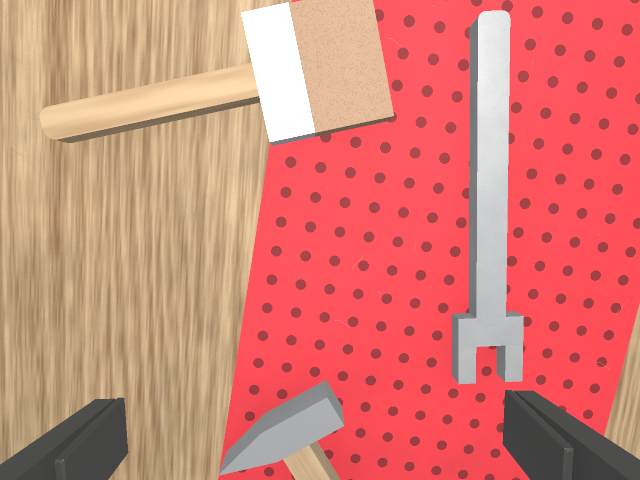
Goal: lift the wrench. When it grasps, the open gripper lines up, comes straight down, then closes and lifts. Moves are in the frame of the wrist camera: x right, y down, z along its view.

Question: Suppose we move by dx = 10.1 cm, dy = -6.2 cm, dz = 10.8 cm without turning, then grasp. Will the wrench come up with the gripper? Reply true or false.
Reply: true

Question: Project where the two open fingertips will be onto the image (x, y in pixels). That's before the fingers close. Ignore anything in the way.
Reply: (395, 226) and (577, 224)

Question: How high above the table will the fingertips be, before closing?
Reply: 0.5 cm
